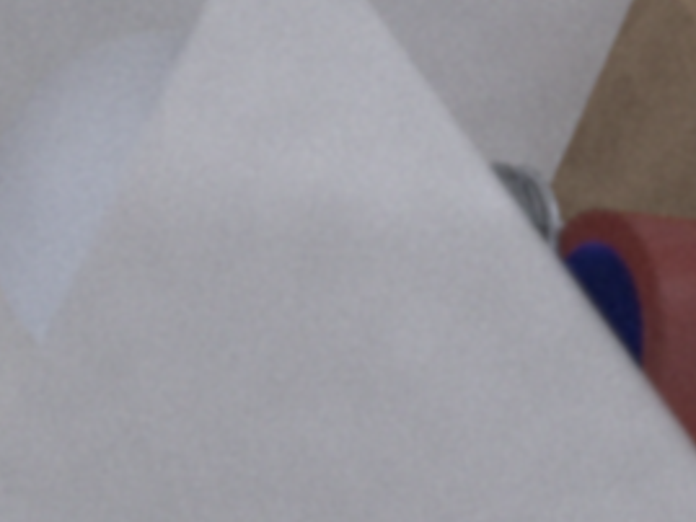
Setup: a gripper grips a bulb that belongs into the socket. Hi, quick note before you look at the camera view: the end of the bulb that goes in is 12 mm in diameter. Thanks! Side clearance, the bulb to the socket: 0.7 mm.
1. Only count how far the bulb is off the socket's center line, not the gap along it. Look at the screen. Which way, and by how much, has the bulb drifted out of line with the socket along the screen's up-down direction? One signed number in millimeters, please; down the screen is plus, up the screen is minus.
-6.1 mm
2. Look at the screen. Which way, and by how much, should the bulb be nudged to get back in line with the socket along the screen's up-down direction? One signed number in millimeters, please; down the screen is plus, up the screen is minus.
+6.1 mm
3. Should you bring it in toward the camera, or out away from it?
In toward the camera
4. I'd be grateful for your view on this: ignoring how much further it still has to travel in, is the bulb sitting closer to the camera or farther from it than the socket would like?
farther
